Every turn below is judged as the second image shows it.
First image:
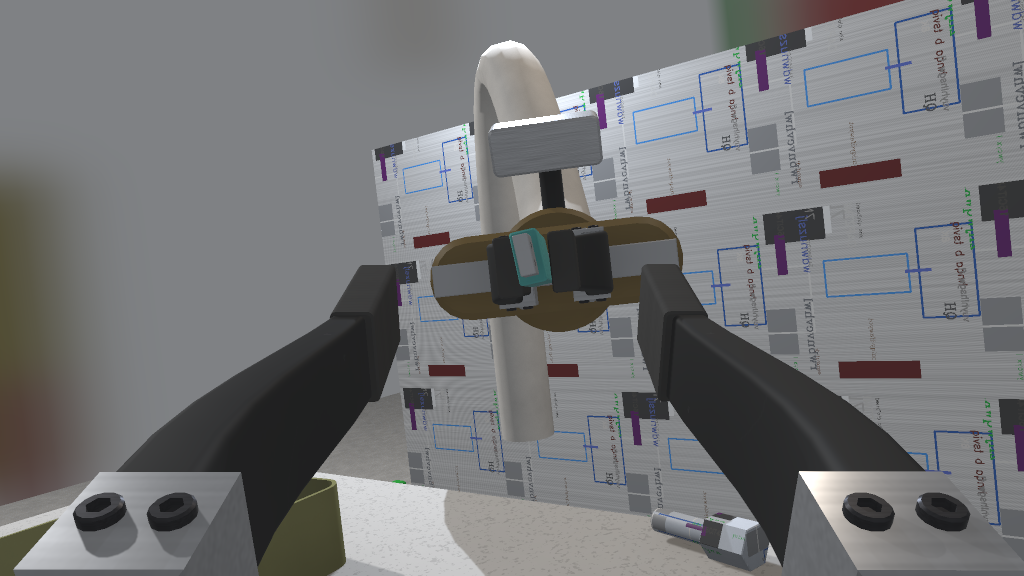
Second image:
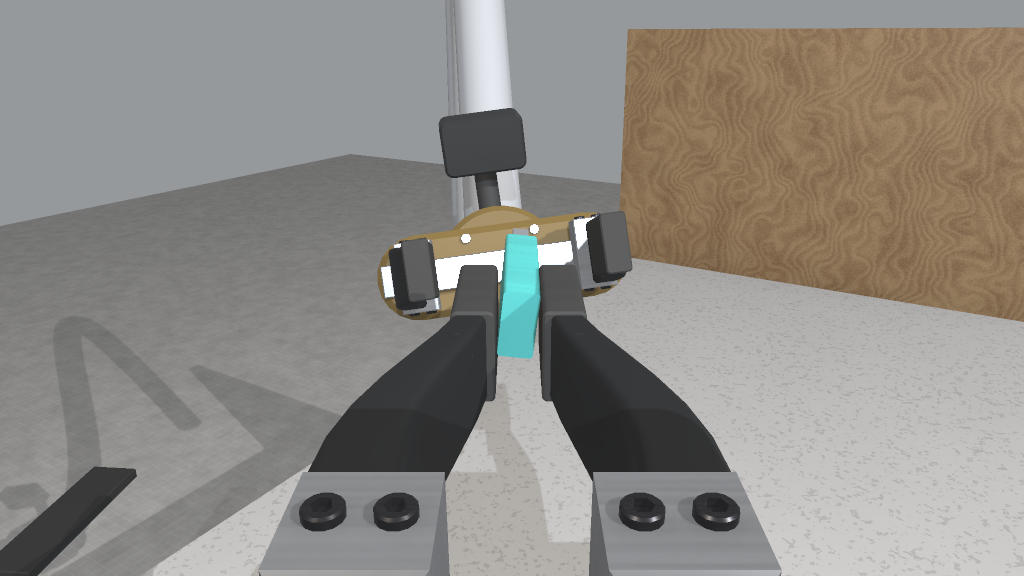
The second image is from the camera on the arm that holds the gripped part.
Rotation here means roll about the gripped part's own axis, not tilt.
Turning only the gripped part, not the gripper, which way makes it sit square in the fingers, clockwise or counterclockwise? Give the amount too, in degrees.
6 degrees counterclockwise
